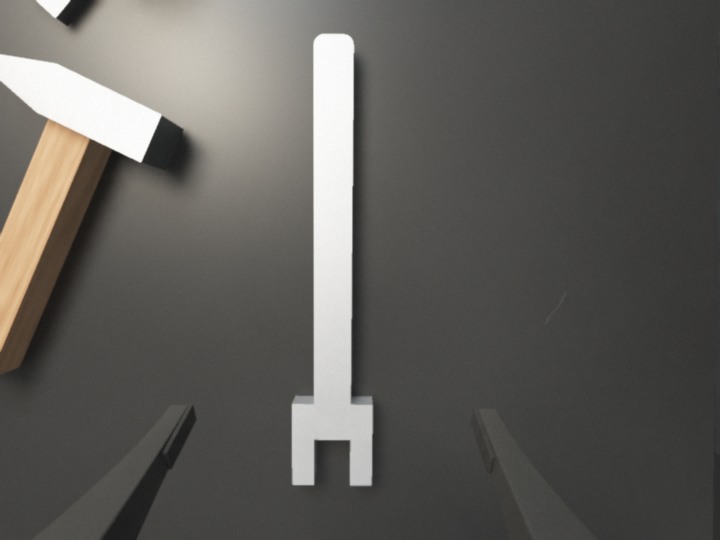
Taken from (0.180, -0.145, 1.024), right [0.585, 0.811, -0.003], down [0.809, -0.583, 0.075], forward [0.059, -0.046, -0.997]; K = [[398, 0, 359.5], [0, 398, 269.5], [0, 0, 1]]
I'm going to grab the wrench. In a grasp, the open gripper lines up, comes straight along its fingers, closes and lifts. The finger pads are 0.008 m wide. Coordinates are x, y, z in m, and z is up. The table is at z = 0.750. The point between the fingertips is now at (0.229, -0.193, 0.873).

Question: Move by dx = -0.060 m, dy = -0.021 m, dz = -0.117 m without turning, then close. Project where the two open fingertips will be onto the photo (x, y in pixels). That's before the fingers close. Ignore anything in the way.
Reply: (188, 284) and (347, 286)

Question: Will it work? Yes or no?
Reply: No

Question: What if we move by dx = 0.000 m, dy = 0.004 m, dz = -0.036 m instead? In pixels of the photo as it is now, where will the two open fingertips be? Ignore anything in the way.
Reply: (233, 374) and (457, 377)

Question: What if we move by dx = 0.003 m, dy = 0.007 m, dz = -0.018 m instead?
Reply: (229, 389) and (477, 392)
